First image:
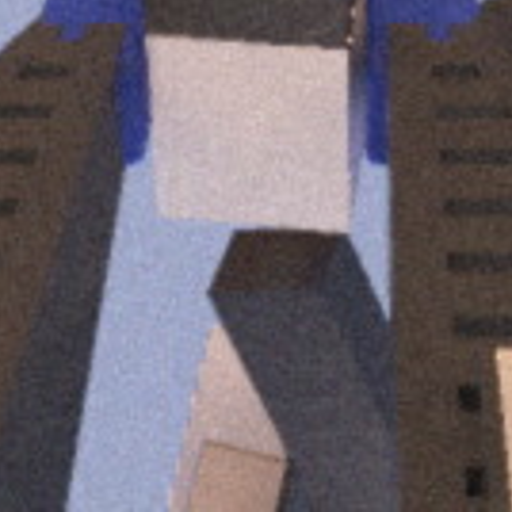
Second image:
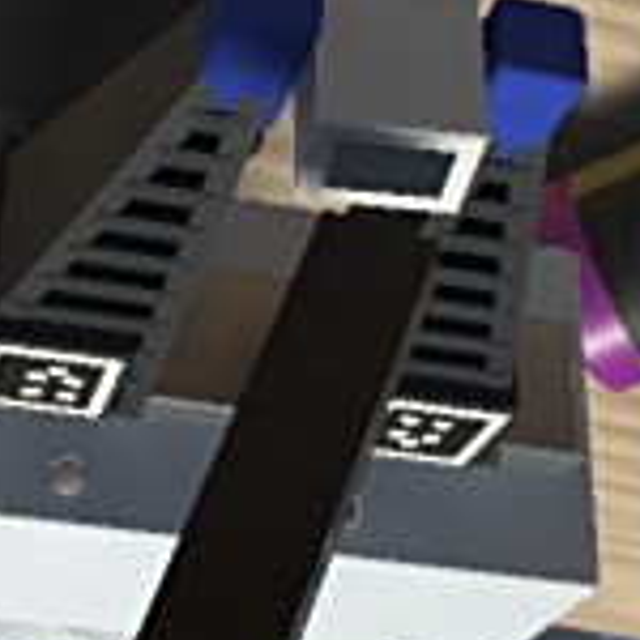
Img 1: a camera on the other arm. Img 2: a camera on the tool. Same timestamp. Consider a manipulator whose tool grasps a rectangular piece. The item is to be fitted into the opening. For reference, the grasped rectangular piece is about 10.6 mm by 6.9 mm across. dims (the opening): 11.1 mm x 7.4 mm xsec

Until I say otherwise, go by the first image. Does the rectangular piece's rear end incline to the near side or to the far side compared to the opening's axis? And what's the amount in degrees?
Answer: 4° to the near side
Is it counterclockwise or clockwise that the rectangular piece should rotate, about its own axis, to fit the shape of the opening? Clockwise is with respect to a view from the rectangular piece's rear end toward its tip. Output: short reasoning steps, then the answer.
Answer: Across its tip, its midline runs from [220, 261] to [332, 255]
Matched to the opening, that would run from [217, 268] to [334, 247]
So it's rolled about 9° counterclockwise
=> clockwise
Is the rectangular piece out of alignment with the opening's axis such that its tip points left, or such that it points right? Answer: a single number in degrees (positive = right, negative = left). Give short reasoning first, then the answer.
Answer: Tip at [275, 258]
20 mm back along its center line: [356, 426]
If it were straight, that would be at [282, 429]
The difference has a component of 74.3 px right
At about 11.35 px/mm, that's 74.3 / 11.35 = 6.5 mm
Its rear end leans asin(6.5 / 20) = 19° that way, so its tip points left
=> -19
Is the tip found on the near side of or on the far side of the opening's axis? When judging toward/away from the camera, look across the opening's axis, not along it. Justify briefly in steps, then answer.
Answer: The first image: tip at [275, 258], opening at [266, 175]
The second image: tip at [379, 248], opening at [389, 170]
Let g be the gap along the axis, d the offset away from the first image's camera, and s the offset to the right in the first image
s ≈ 0.4 mm
In the first image it looks 6.6 mm out along the axis: 0.73 g - 0.68 d = 6.6
In the second image it looks -1.0 mm across the axis (right is positive): 0.42 d - 0.91 s = -1.0
Solving: g = 7.6 mm, d = -1.5 mm
=> near side
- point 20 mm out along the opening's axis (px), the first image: [274, 353]
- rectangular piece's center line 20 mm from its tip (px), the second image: [304, 433]
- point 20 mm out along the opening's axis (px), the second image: [394, 364]
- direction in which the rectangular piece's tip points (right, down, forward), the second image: [0.34, -0.75, 0.56]
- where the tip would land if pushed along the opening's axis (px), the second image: [377, 178]
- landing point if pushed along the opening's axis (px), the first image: [272, 188]
